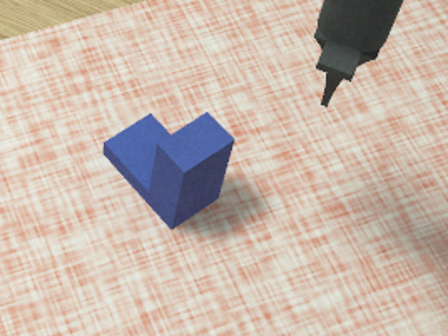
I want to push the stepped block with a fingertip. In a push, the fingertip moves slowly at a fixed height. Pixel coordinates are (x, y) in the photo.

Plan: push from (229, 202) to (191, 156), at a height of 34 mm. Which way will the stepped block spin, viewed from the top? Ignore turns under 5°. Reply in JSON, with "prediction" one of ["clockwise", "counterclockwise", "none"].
{"prediction": "counterclockwise"}
